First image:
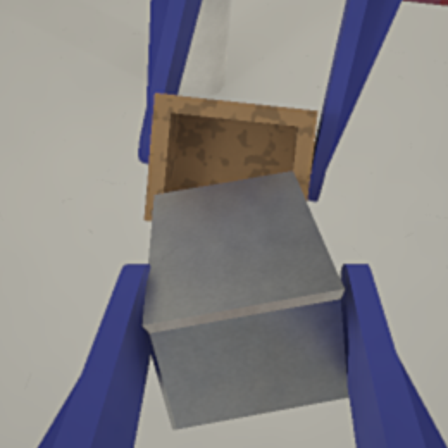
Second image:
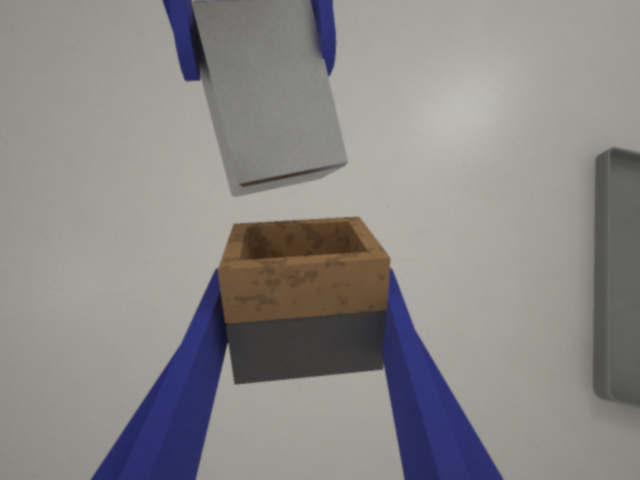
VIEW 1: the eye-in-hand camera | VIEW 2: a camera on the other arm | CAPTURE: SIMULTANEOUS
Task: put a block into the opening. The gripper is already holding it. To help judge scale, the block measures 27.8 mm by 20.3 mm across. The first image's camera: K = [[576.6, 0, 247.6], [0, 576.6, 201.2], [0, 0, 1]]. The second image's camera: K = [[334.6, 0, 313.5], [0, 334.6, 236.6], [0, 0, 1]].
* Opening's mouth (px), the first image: [229, 166]
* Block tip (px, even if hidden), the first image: [231, 224]
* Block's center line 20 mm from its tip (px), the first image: [240, 280]
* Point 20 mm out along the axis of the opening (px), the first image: [221, 173]
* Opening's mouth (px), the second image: [301, 238]
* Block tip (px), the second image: [287, 182]
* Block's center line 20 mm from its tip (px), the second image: [268, 107]
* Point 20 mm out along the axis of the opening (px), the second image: [297, 156]
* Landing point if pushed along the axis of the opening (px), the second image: [289, 224]
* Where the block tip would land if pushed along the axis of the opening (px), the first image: [235, 216]
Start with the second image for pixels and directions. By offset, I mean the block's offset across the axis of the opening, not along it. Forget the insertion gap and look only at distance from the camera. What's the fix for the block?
Move it toward the camera.
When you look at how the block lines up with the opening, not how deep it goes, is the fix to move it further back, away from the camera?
No
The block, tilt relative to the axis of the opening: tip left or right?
Right
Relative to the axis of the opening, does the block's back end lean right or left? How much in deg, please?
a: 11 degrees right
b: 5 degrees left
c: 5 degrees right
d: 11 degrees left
d
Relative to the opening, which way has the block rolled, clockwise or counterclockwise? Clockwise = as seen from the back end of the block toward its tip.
Counterclockwise
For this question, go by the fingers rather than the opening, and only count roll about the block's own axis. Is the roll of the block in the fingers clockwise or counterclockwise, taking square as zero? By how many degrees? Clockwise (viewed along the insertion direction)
7 degrees counterclockwise
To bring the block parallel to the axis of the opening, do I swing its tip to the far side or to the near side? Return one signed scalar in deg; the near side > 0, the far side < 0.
-18
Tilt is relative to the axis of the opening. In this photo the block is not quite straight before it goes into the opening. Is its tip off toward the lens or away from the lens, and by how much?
Toward the lens, 18°
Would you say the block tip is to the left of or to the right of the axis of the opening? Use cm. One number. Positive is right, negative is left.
-0.29
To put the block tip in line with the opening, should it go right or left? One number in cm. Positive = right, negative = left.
0.29
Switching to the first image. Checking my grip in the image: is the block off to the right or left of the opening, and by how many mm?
Right, 1.3 mm
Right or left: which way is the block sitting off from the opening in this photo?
right
